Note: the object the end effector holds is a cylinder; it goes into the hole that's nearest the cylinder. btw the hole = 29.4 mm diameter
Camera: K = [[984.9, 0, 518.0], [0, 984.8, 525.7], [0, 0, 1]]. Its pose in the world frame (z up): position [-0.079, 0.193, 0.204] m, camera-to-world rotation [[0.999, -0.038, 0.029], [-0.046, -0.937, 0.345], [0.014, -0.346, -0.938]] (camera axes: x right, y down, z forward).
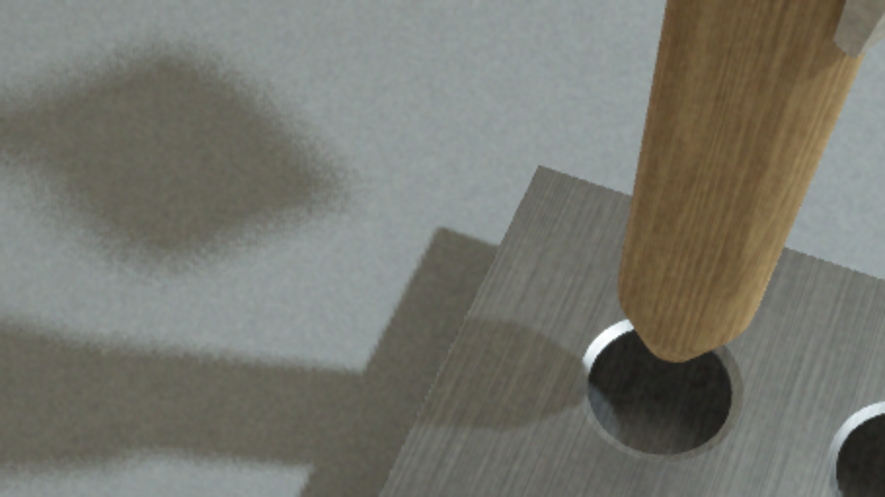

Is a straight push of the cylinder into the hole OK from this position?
Yes. It's lined up and straight, so push it straight in.
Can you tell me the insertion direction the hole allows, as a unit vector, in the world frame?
[0.00, 0.00, -1.00]
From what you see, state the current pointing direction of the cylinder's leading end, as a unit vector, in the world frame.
[0.00, -0.01, -1.00]
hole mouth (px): (660, 386)
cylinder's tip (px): (674, 334)
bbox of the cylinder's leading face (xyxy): [642, 307, 705, 362]
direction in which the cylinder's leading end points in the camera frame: [-0.01, 0.35, 0.94]
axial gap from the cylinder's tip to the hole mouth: 21 mm
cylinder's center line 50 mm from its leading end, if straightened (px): (735, 135)
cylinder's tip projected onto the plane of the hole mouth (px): (657, 389)
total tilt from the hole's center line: 0°
